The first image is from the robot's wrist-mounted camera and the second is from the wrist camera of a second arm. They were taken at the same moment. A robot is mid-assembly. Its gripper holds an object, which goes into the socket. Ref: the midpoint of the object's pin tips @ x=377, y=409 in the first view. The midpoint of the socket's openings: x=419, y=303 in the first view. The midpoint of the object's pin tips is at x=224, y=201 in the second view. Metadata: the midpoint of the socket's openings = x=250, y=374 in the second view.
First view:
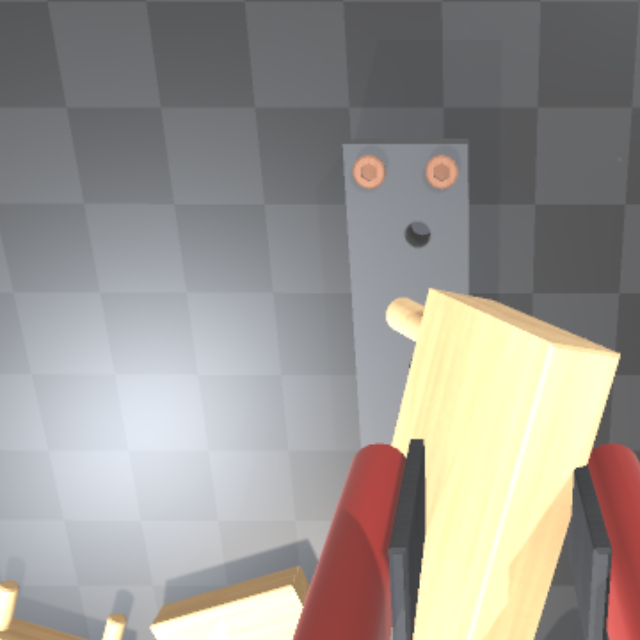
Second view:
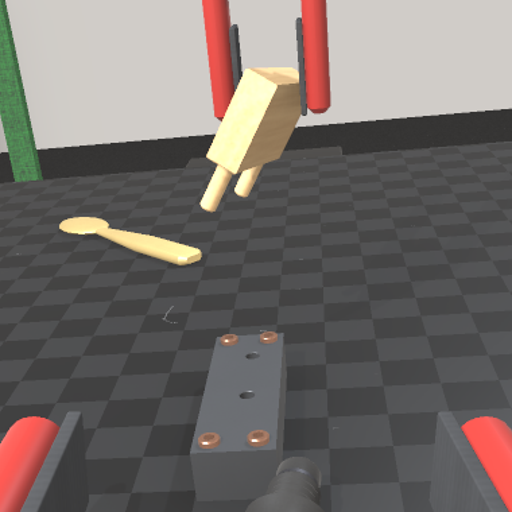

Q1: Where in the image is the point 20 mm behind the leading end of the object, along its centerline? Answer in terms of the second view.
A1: x=251, y=144
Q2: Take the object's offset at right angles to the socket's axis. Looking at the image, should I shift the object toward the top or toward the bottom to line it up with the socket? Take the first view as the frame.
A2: Shift it toward the top of the image.
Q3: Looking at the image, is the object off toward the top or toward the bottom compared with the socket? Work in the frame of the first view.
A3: It's off toward the bottom of the image.
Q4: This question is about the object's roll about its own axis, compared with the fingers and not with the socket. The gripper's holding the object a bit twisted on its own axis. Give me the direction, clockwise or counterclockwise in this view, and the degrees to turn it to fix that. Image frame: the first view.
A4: Counterclockwise, 17.0°
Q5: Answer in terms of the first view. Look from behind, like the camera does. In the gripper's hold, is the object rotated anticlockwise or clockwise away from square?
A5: It's rotated clockwise by 17.0 degrees.
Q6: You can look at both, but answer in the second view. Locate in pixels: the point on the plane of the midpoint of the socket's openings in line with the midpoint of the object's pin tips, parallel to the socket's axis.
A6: x=243, y=375
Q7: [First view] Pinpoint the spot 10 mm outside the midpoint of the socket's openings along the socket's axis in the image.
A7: x=416, y=314
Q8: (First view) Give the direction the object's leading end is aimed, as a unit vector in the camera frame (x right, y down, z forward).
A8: [-0.52, -0.34, 0.79]
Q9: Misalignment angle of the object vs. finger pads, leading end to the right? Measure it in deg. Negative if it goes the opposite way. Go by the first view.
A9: -31.1
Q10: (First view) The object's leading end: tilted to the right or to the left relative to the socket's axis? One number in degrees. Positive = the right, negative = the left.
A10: -31.1
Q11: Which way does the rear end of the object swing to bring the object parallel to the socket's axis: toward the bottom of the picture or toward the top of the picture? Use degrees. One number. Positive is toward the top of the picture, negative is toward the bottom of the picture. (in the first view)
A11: 0.8
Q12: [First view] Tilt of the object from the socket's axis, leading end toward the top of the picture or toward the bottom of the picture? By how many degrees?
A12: up, 0.8 deg
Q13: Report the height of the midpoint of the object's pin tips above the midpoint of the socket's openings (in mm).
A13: 62.9 mm
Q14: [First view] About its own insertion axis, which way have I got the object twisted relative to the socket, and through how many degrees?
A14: Clockwise, through 16.7 degrees.
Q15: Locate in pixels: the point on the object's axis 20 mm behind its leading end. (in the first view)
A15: x=439, y=458
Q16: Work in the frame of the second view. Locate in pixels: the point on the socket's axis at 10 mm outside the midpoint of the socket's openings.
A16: x=247, y=348
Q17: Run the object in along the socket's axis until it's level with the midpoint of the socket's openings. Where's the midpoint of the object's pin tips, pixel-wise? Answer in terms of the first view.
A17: x=409, y=306
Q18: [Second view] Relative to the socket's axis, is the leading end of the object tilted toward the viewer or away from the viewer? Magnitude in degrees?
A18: away, 4.9 deg
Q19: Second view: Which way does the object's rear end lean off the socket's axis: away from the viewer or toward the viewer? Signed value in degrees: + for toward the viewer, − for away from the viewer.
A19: 4.9
